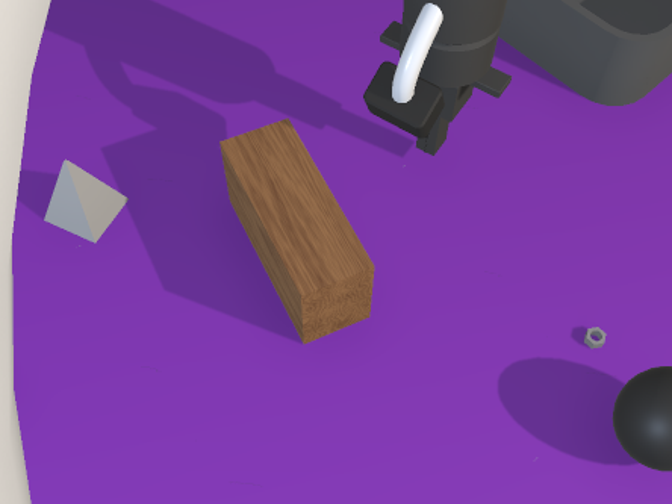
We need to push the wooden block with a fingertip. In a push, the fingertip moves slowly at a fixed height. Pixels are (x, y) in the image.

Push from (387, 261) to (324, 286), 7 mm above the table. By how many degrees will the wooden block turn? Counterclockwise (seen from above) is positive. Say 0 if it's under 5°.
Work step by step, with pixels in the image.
In the image, it goes mostly left.
The center of mass is at (296, 231). Projected to the push's height, it's at (297, 252).
The push's line passes below the center of mass.
Pushing left, below the center of mass, turns it clockwise.
Answer: -29
